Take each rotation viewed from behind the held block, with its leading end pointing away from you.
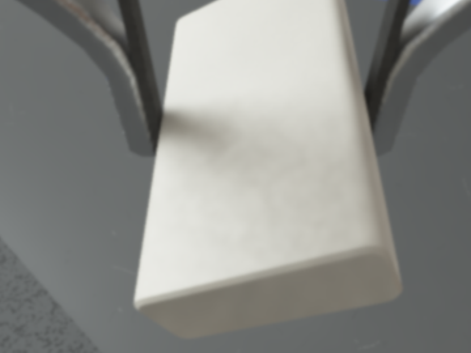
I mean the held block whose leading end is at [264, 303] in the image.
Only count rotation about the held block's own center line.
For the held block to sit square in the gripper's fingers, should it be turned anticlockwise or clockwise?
anticlockwise

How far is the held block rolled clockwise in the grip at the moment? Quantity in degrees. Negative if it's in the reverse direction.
25
